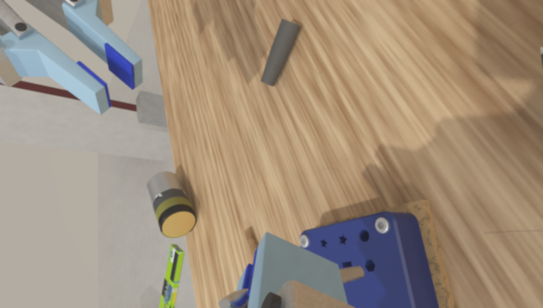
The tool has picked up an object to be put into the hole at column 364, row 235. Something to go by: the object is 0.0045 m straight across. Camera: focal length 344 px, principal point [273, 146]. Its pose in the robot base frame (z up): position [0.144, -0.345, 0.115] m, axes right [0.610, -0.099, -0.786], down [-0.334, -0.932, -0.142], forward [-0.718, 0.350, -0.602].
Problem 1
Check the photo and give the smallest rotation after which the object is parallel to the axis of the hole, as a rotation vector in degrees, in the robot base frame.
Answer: [-3, -6, 0]

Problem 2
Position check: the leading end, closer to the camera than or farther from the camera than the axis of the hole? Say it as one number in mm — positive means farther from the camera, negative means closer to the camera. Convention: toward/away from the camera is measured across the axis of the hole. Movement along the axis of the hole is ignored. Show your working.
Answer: Leading end at [358, 272], hole at [364, 235]
Gap along the axis ≈ 24.9 mm
Pushed straight in, it lands at [400, 267]
Its miss has a component of 30.8 px closer to the camera
Scale that way ≈ 2.11 px/mm
Offset = 30.8 / 2.11 = 14.6 mm
Answer: -14.6

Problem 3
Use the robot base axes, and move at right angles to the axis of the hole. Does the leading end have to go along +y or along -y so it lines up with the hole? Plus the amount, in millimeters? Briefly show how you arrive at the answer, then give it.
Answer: Move down in the image ≈ -12.9 mm, along [-0.06, -1.00, 0.00]
Move farther from the camera ≈ 14.6 mm, along [-1.00, 0.06, 0.00]
y: -12.9 × -1.0 + 14.6 × 0.06 = 13.8 mm
Answer: 13.8 mm +y

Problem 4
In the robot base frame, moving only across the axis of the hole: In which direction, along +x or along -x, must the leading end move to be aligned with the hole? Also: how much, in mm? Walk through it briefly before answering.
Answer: Move down in the image ≈ -12.9 mm, along [-0.06, -1.00, 0.00]
Move farther from the camera ≈ 14.6 mm, along [-1.00, 0.06, 0.00]
x: -12.9 × -0.06 + 14.6 × -1.0 = -13.8 mm
Answer: 13.8 mm -x

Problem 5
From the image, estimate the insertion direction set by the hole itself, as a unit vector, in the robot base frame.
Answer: [0.00, 0.00, -1.00]

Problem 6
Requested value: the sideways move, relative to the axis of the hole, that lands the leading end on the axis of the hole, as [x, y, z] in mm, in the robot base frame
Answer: [-13.9, 13.7, 0.0]

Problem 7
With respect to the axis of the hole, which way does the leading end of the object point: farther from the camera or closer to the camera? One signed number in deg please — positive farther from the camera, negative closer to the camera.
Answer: 6
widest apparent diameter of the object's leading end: 12 px
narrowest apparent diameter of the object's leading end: 9 px
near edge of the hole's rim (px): [369, 235]
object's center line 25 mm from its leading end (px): [312, 283]
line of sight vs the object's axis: 33°
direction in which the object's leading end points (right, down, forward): [0.71, 0.13, 0.69]
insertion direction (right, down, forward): [0.79, 0.14, 0.60]
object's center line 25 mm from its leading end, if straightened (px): [304, 278]
